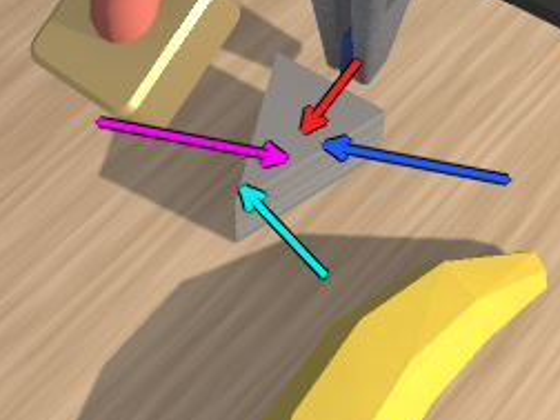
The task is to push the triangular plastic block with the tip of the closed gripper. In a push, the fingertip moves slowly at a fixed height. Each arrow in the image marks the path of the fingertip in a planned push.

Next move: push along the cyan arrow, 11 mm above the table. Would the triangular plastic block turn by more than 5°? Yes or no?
Yes
